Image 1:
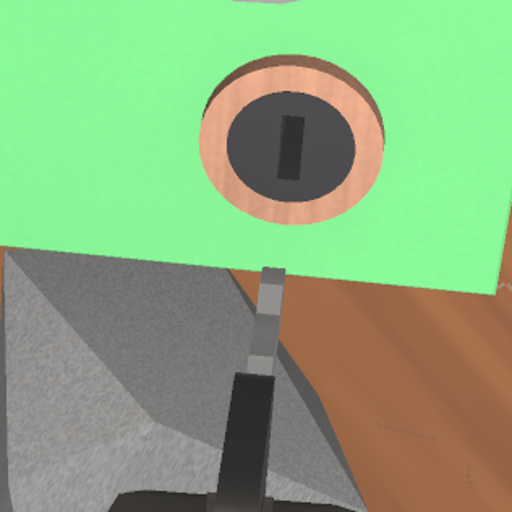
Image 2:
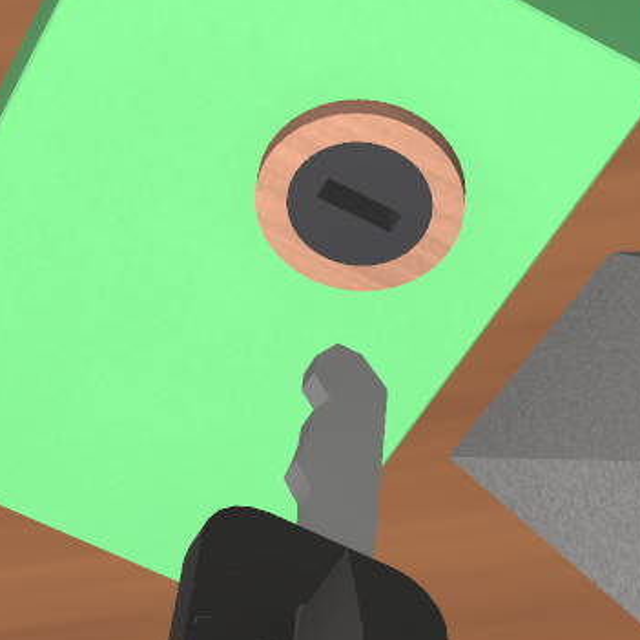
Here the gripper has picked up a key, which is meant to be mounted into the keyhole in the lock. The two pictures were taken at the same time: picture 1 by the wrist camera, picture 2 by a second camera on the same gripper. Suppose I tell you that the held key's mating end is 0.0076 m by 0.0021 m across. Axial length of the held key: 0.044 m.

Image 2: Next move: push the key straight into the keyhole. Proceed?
Yes. It's lined up and straight, so push it straight in.
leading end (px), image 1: (273, 277)
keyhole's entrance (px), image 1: (290, 148)
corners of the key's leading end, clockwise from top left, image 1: (263, 266), (285, 268), (284, 288), (261, 285)
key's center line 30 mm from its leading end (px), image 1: (244, 492)
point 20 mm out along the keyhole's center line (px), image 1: (276, 257)
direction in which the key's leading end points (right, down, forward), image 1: [0.08, -0.58, 0.81]
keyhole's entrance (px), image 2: (359, 205)
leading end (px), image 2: (343, 357)
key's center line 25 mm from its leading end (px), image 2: (321, 563)
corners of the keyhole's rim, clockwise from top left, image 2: (328, 177), (402, 214), (389, 232), (316, 196)
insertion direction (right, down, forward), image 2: [0.06, -0.61, 0.79]
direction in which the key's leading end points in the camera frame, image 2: [0.07, -0.61, 0.79]
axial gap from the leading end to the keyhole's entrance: 23 mm
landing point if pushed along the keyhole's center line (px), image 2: (359, 205)
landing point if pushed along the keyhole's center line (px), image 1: (290, 148)

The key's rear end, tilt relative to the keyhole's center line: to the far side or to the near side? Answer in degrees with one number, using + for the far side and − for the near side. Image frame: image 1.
0
